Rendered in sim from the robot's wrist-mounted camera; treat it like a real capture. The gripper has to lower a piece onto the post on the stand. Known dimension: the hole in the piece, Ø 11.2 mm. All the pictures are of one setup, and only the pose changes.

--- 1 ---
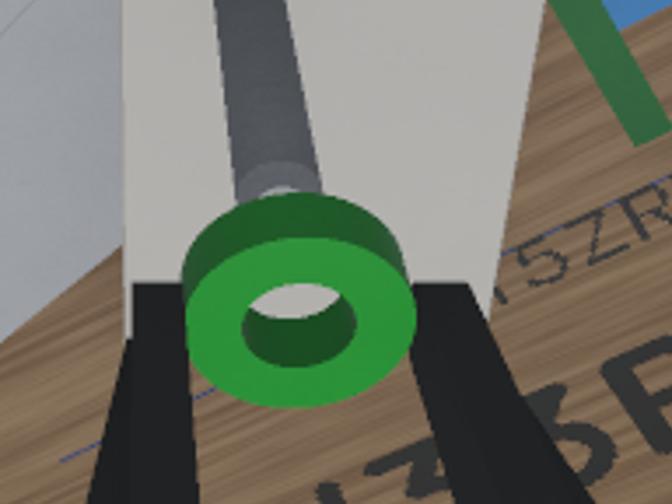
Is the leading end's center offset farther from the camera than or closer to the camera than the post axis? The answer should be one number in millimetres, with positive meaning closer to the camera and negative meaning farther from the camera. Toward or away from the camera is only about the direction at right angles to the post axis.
0.0
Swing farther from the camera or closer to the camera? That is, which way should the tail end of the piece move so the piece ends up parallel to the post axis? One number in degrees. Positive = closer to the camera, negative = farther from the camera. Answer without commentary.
0
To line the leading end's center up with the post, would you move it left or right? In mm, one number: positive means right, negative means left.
0.0

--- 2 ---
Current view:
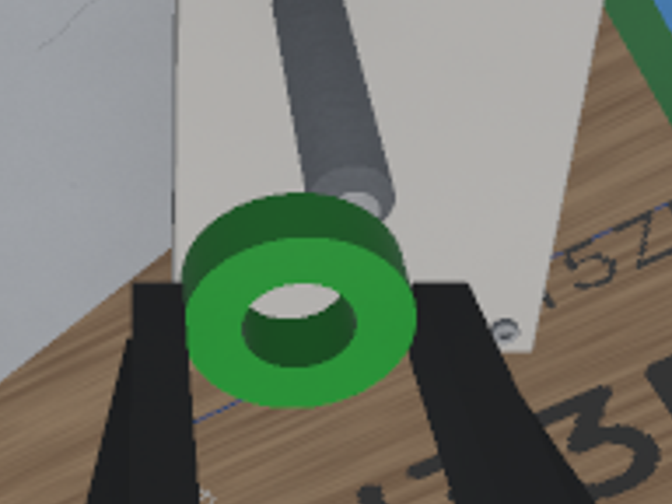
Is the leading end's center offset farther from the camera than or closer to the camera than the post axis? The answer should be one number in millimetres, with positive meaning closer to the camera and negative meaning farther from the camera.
2.1
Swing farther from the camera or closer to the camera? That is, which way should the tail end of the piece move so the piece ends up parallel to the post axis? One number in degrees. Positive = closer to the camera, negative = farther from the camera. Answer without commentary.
0
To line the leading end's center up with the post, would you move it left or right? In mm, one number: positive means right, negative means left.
7.7

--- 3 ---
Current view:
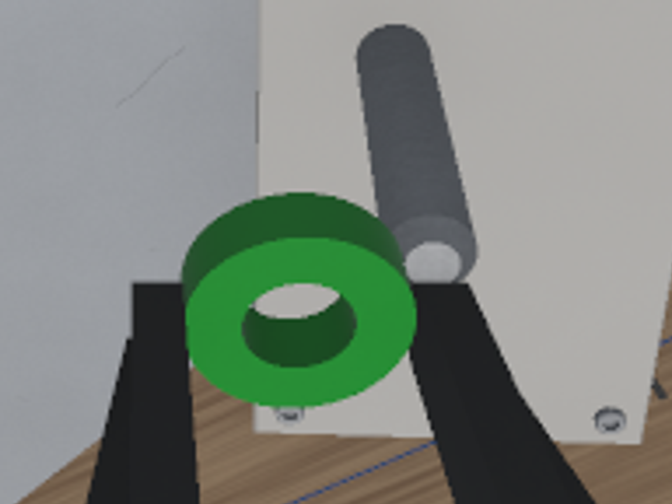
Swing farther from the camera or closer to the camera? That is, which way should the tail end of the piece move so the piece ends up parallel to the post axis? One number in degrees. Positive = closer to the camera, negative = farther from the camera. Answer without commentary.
5
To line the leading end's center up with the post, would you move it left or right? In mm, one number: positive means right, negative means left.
14.3

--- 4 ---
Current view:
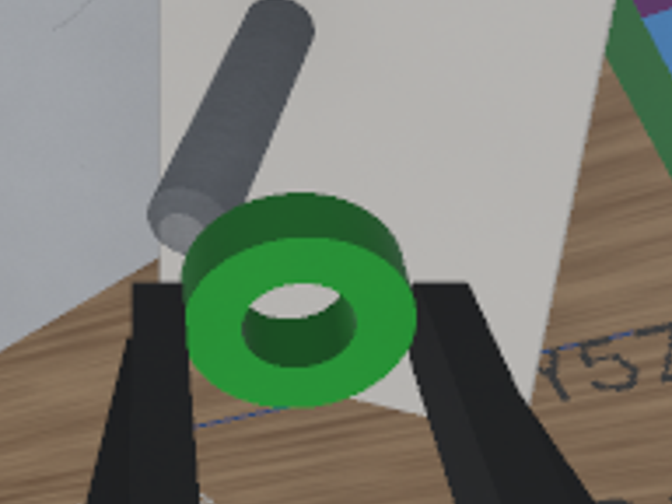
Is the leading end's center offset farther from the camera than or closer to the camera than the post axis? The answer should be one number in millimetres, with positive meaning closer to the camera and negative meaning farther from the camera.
5.6
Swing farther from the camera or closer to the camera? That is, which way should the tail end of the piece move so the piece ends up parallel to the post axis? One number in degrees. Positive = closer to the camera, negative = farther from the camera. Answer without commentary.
-5
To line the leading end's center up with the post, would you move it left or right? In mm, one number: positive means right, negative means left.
-12.2

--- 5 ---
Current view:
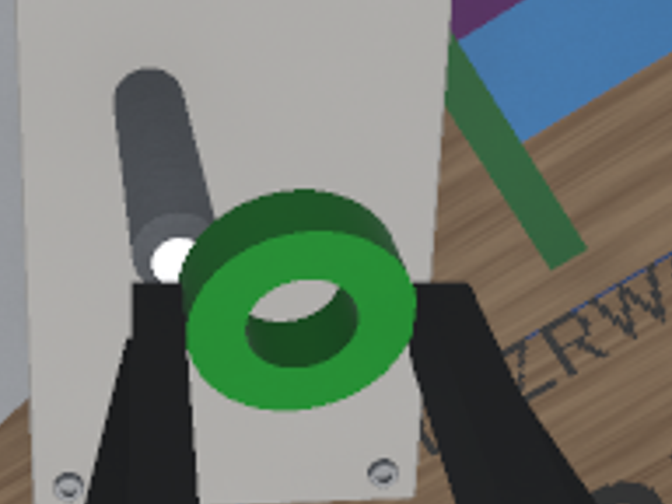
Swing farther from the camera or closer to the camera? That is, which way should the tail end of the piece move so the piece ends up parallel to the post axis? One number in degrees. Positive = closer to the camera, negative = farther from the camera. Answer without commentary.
10
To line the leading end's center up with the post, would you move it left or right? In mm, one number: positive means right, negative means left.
-10.5

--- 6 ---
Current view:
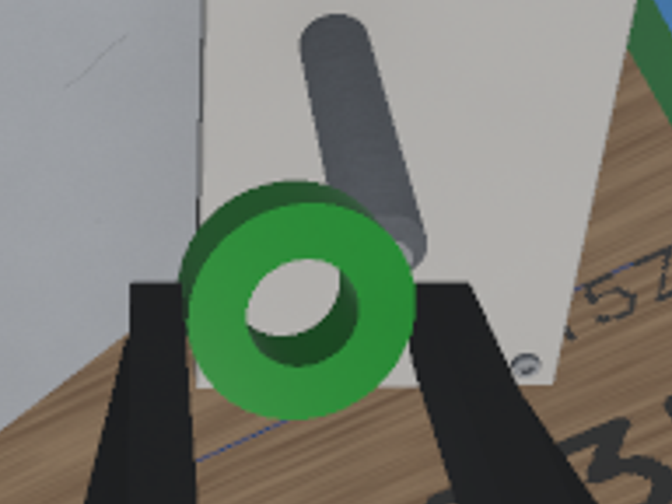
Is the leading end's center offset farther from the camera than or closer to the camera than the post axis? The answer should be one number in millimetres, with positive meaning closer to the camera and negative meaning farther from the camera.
7.5
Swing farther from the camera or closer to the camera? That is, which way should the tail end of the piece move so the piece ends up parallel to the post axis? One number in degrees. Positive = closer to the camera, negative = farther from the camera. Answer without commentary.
-17
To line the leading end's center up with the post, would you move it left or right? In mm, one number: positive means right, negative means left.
10.9

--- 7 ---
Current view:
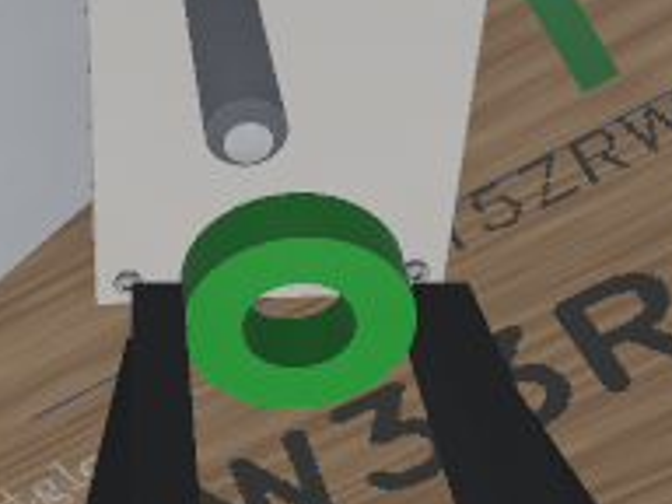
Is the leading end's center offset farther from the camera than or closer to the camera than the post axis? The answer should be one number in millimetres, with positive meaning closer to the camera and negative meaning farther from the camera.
-2.3
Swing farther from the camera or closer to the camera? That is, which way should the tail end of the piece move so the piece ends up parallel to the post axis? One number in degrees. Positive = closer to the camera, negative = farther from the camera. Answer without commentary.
-1
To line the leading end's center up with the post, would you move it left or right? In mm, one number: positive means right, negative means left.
-1.6

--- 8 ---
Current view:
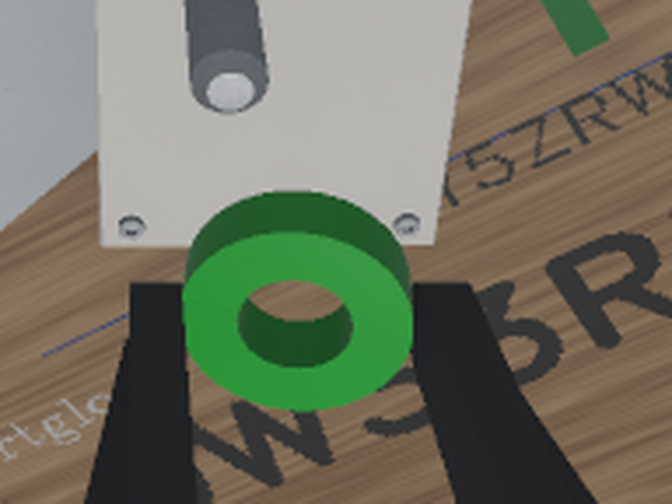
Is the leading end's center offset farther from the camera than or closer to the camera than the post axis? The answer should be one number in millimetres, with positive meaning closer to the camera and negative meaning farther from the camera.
-1.1
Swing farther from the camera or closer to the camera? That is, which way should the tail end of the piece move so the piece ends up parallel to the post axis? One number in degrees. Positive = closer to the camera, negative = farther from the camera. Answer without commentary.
-5
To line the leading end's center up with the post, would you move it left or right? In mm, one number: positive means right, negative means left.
-4.6
